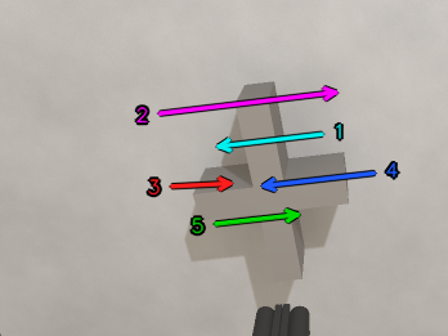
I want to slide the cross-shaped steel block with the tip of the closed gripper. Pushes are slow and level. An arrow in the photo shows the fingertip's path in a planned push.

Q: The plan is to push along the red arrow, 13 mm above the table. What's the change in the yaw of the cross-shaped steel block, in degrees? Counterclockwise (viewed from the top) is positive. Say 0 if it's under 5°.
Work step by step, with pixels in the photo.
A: The push goes from (172, 186) to (230, 183).
In the photo, it goes mostly right.
The center of mass is at (274, 185).
The push's line passes through the center of mass.
Pushing right, through the center of mass, slides it with almost no turn.
Answer: 0
